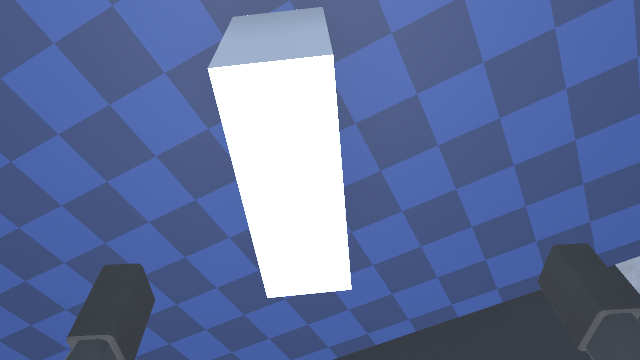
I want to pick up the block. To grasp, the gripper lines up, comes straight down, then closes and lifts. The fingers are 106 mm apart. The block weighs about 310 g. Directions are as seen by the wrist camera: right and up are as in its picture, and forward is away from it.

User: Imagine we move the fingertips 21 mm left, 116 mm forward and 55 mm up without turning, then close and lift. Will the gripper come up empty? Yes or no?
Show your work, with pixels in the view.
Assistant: Open fingertips: (198, 129) and (392, 122)
Their height above the table: 2 mm
Way in: clear.
The fingers overlap it by 66 mm from their tips.
Width at the pads: 42 mm
Once gripped, the pads press on it about 5° from head-on.
Weight: about 310 g
Center of mass: (294, 157), 0 mm horizontally from the middle of where it's gripped
The pads can hold that.
Answer: No

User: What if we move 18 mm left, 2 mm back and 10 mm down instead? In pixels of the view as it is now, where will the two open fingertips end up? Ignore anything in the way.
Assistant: (79, 323) and (481, 303)

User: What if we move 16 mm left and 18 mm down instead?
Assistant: (87, 352) and (482, 332)

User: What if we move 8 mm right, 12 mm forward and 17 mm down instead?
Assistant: (192, 330) and (547, 312)

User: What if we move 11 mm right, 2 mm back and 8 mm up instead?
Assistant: (189, 251) and (587, 234)

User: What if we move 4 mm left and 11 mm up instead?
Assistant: (133, 241) and (527, 224)

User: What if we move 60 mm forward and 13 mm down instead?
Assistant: (209, 278) and (466, 266)

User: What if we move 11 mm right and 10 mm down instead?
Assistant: (191, 319) and (583, 300)

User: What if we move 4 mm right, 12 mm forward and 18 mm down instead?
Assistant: (178, 335) and (534, 317)
